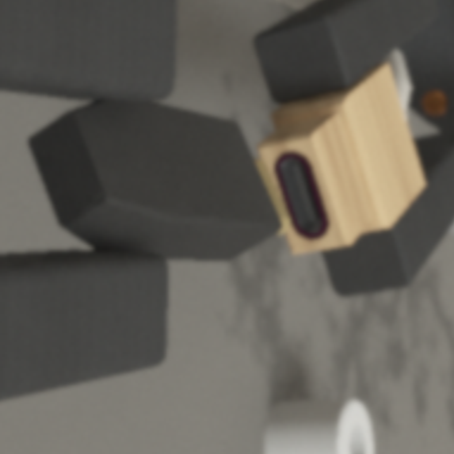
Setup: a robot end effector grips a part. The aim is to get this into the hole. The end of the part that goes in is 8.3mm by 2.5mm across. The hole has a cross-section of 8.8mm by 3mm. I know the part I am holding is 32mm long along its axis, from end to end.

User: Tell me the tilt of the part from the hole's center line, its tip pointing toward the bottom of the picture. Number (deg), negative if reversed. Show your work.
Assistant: Tip at [268, 196]
30 mm back along its center line: [84, 171]
If it were straight, that would be at [119, 327]
The difference has a component of 136.0 px toward the top of the picture
At about 11.82 px/mm, that's 136.0 / 11.82 = 11.5 mm
Its tail end leans asin(11.5 / 30) = 23° that way, so its tip points toward the bottom of the picture
Answer: 23
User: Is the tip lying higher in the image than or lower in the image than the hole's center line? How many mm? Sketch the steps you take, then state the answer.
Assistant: Tip at [268, 196], hole at [301, 195]
Gap along the axis ≈ 11.8 mm
Pushed straight in, it lands at [310, 159]
Its miss has a component of 37.9 px toward the top of the picture
Scale that way ≈ 8.66 px/mm
Offset = 37.9 / 8.66 = 4.4 mm
Answer: higher, 4.4 mm
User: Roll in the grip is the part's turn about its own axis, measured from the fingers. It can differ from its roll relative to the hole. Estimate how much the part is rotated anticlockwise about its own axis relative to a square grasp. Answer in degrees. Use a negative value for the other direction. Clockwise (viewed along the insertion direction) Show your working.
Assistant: Across its tip, its midline runs from [252, 160] to [284, 233]
Square in the fingers, that would run from [270, 155] to [265, 237]
So it's rolled about 30° anticlockwise
Answer: 30
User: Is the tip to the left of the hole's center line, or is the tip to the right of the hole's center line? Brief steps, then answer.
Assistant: Tip at [268, 196], hole at [301, 195]
Gap along the axis ≈ 11.8 mm
Pushed straight in, it lands at [310, 159]
Its miss has a component of 8.9 px to the right
Scale that way ≈ 8.72 px/mm
Offset = 8.9 / 8.72 = 1.0 mm
Answer: right
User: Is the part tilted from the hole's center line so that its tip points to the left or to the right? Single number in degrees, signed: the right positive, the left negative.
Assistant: 7
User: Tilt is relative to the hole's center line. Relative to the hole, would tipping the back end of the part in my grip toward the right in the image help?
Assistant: Yes
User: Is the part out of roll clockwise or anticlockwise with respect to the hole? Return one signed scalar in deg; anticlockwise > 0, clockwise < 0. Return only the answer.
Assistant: 18
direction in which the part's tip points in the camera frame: [0.47, 0.08, 0.88]
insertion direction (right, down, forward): [0.38, -0.33, 0.87]
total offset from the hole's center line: 4.5 mm
